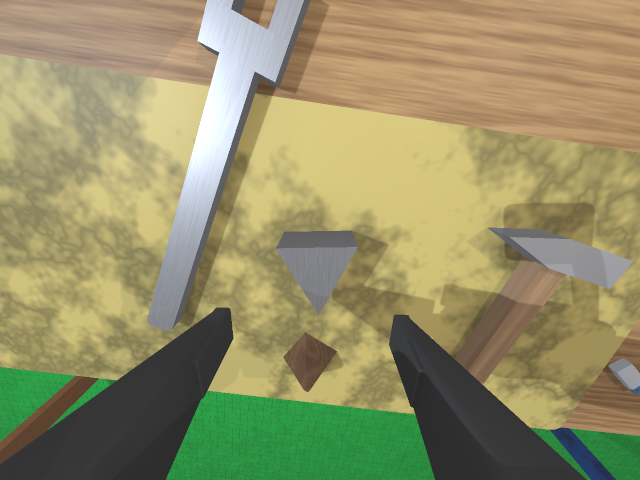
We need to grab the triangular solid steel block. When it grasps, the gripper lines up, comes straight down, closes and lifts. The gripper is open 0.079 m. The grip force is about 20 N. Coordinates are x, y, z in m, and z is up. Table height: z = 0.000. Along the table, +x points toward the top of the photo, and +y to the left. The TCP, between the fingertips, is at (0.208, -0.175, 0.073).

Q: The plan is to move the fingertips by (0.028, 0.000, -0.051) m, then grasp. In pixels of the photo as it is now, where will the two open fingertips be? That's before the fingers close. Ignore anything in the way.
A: (255, 238) and (374, 242)

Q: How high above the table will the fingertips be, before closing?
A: 0.022 m

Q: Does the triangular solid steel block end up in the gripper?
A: Yes.
